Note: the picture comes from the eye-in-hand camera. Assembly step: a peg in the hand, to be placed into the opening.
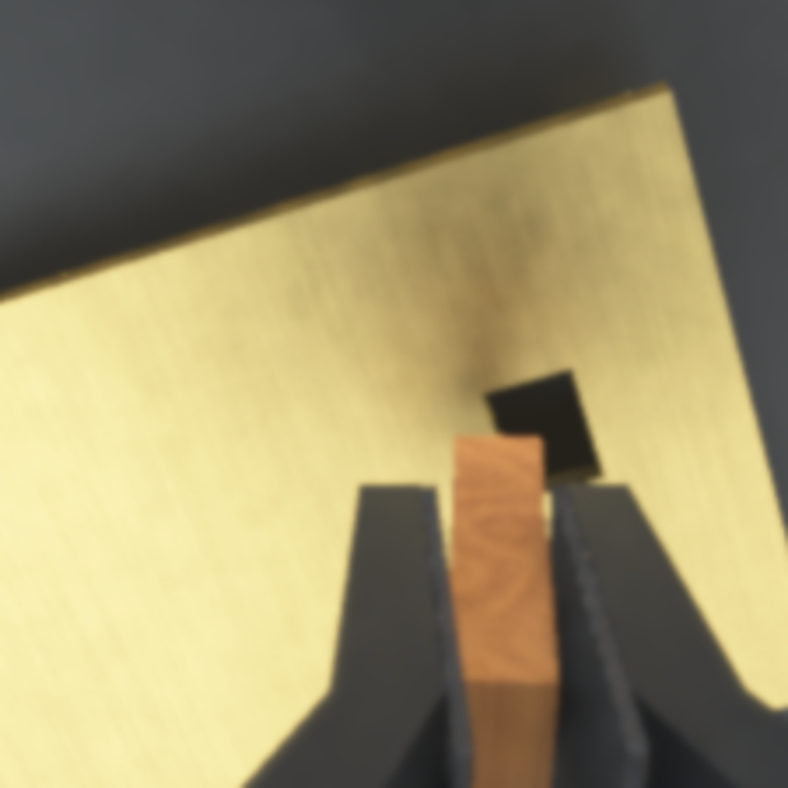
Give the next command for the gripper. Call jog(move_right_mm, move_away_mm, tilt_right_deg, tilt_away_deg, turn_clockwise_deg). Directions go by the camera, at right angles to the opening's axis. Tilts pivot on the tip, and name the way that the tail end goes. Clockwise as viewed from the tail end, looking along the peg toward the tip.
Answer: jog(4.3, -0.2, 2, 0, -19)
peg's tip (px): [494, 490]
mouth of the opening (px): [544, 436]
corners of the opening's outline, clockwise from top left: [481, 393], [572, 367], [606, 477], [517, 501]
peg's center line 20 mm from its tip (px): [497, 640]
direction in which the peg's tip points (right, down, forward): [0.08, -0.47, 0.88]
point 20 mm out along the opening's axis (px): [564, 567]
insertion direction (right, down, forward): [0.05, -0.46, 0.89]
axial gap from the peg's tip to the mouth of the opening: 7.6 mm
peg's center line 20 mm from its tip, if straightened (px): [507, 638]
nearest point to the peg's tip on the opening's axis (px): [551, 481]
